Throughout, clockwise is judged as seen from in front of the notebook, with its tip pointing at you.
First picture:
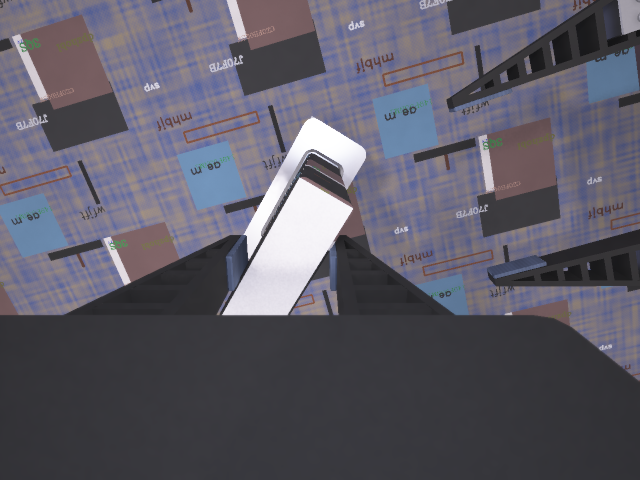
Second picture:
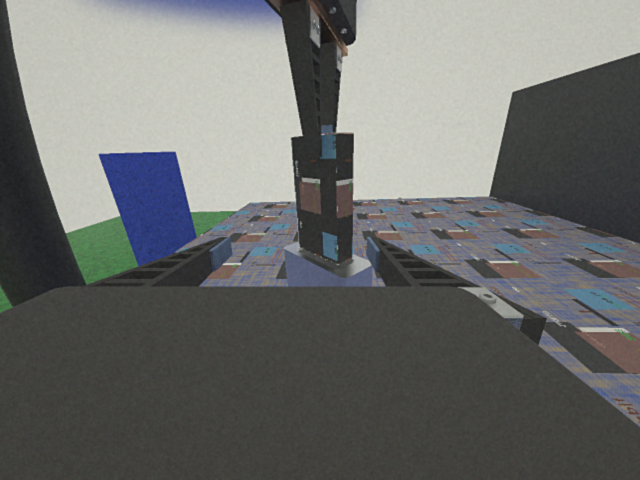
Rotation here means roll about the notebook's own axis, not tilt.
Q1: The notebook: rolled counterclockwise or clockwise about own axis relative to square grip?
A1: Counterclockwise
